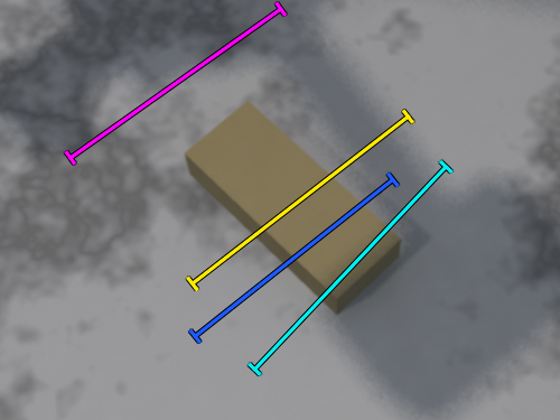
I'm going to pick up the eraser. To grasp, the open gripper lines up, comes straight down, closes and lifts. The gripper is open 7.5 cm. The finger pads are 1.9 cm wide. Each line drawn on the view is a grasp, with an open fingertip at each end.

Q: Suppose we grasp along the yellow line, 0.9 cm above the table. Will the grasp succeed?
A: Yes.
